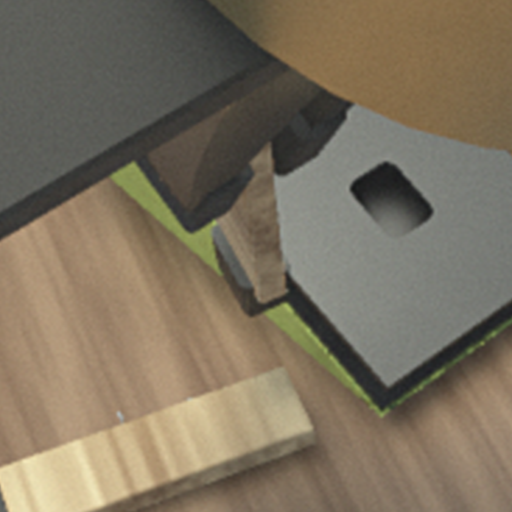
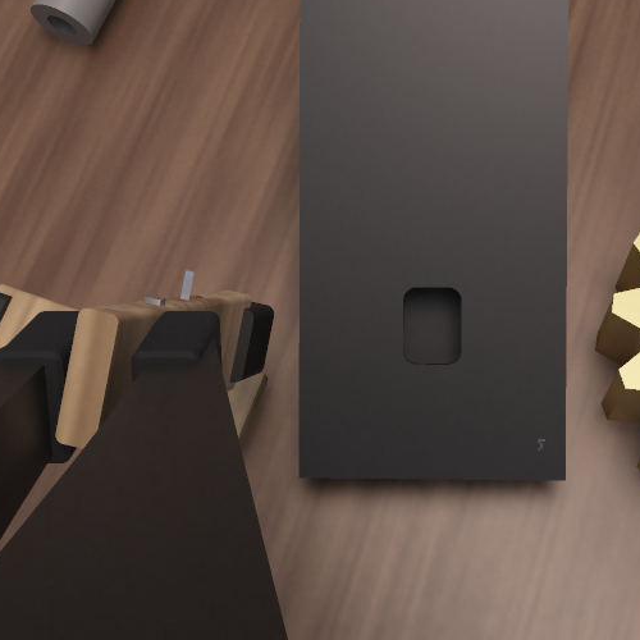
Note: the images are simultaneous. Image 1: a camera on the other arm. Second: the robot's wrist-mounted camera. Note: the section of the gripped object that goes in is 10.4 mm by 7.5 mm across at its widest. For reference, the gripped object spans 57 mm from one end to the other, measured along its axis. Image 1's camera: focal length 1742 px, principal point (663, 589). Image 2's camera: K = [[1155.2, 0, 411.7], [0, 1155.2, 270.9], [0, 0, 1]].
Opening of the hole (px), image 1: (391, 199)
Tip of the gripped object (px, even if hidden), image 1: (254, 280)
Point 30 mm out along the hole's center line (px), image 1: (413, 95)
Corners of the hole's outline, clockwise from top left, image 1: (344, 186), (389, 157), (438, 213), (394, 243)
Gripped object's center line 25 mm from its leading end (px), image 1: (243, 208)
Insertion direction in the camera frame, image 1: [-0.24, 0.28, 0.93]
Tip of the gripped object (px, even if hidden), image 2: (245, 335)
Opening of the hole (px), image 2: (432, 325)
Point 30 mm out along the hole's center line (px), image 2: (429, 341)
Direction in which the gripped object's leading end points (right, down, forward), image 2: [0.14, -0.02, 0.99]
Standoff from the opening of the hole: 7.0 mm
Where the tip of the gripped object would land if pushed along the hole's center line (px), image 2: (253, 332)
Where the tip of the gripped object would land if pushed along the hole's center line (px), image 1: (253, 300)
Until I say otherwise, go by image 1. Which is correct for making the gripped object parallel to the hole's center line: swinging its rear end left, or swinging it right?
Right
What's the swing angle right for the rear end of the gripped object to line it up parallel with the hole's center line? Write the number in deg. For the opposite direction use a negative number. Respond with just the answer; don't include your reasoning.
+4
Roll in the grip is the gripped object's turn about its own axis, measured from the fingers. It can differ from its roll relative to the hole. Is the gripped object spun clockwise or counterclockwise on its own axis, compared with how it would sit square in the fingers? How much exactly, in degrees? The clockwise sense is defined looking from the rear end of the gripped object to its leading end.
Clockwise, 12°
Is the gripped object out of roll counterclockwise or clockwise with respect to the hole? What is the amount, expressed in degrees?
Clockwise, 11°
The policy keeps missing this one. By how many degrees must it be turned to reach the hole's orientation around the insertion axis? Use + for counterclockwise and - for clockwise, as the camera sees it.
11°
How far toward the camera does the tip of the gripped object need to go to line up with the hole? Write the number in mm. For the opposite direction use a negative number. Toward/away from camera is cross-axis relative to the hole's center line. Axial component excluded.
-20.8
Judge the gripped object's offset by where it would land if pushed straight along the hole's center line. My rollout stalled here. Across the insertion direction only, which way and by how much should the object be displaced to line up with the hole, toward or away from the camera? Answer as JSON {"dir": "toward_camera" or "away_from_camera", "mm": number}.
{"dir": "away_from_camera", "mm": 20.8}
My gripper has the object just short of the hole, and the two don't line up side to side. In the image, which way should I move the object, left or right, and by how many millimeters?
Right, 18.2 mm
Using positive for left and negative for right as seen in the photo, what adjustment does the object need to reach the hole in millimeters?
-18.2 mm
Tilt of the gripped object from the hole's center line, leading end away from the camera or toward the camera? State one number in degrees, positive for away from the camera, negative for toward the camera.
+5
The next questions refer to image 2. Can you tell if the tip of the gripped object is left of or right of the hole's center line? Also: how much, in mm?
Left, 27.6 mm
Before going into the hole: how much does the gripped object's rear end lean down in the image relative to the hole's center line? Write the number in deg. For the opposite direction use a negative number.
0
